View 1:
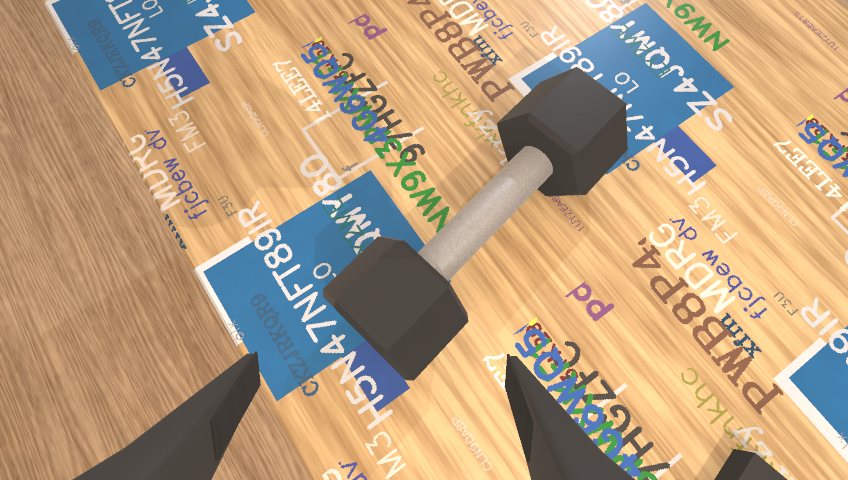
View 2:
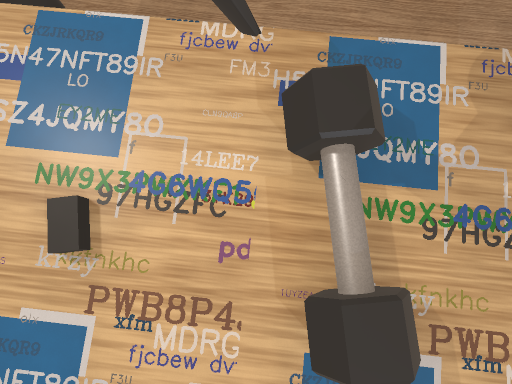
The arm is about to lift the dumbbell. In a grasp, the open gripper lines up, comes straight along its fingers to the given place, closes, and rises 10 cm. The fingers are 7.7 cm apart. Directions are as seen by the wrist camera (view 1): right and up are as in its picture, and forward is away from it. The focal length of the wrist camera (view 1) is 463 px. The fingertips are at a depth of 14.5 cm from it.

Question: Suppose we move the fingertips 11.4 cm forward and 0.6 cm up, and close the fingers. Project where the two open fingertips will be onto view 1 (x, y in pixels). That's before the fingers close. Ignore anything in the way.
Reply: (331, 300) and (469, 302)

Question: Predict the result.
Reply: A finger hits the dumbbell on the way in.
